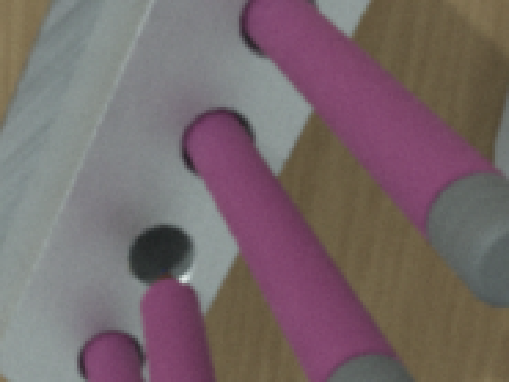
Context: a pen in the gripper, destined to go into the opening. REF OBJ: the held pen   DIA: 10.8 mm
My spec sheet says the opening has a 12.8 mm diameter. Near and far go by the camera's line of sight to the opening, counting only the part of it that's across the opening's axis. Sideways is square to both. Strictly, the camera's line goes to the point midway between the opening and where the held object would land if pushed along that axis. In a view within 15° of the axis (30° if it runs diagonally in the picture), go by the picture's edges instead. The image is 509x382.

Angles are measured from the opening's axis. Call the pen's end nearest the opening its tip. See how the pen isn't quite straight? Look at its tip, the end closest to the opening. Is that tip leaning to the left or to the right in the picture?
Right

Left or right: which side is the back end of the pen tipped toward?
Left

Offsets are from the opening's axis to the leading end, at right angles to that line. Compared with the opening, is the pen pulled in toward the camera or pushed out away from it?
Pushed out

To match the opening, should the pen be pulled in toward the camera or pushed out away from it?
Pulled in

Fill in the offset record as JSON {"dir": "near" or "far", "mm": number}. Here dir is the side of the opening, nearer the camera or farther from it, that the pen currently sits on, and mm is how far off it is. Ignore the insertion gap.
{"dir": "far", "mm": 1.4}
